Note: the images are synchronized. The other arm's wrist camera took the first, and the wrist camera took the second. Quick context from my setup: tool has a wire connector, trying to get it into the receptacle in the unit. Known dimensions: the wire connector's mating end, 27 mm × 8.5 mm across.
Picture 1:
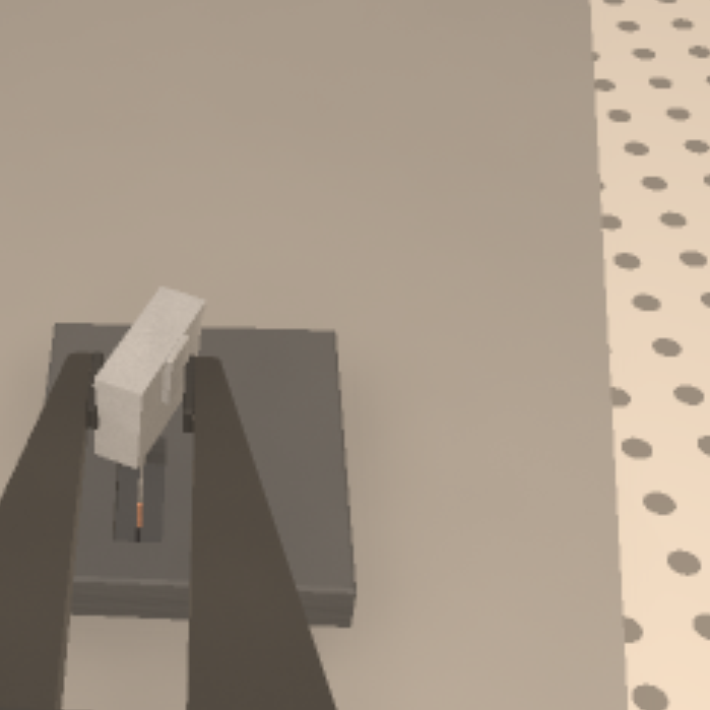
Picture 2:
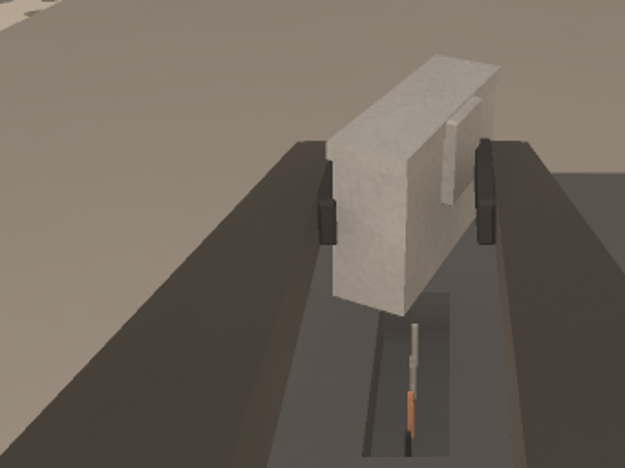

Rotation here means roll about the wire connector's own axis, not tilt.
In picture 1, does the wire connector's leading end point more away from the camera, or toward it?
away

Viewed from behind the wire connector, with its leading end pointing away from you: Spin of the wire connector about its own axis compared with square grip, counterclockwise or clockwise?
clockwise

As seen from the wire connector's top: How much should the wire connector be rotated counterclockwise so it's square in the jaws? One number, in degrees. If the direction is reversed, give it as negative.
22

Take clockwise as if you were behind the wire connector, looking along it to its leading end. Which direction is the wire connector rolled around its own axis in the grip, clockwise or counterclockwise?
clockwise

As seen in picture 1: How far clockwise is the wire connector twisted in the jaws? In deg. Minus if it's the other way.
22
